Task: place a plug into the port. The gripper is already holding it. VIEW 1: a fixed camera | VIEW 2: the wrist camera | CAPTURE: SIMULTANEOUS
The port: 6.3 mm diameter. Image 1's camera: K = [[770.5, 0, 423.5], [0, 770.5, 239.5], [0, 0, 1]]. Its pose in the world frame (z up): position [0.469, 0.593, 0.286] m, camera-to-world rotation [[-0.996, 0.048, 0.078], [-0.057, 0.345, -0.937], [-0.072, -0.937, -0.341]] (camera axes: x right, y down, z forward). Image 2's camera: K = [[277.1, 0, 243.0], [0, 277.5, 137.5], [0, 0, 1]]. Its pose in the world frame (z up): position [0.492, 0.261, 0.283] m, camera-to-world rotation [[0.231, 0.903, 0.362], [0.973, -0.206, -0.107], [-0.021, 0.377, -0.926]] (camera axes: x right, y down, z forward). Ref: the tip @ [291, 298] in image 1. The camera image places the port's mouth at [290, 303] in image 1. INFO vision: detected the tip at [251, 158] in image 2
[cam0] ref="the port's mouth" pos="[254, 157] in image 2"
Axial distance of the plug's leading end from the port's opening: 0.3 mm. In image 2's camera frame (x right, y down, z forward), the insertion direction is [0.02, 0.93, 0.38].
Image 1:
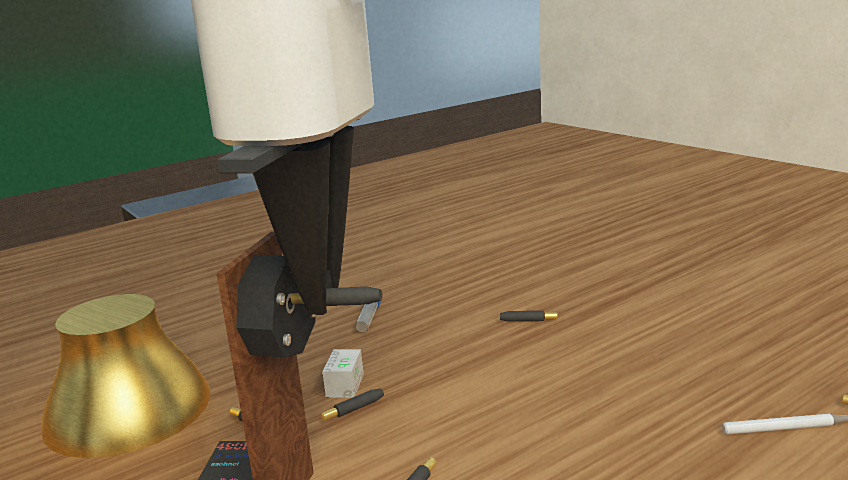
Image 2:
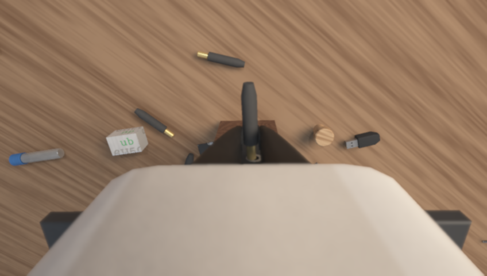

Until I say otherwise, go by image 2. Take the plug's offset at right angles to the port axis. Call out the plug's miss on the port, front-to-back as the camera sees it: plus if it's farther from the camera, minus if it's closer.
-1.8 mm
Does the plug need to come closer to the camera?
No.
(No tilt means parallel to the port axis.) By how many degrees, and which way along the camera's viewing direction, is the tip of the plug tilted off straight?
5° away from the camera
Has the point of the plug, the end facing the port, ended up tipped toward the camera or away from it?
Away from it
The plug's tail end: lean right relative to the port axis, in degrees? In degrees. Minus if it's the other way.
-2
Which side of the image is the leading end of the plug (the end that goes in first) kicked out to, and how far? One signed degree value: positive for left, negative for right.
-2°
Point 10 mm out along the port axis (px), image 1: [308, 304]
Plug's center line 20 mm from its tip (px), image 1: [328, 297]
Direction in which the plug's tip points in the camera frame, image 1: [-0.96, 0.06, 0.28]
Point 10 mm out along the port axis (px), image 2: [254, 142]
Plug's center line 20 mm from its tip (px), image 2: [250, 129]
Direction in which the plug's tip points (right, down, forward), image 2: [0.05, 0.89, 0.45]
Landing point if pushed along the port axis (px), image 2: [251, 159]
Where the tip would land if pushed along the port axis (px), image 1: [291, 298]
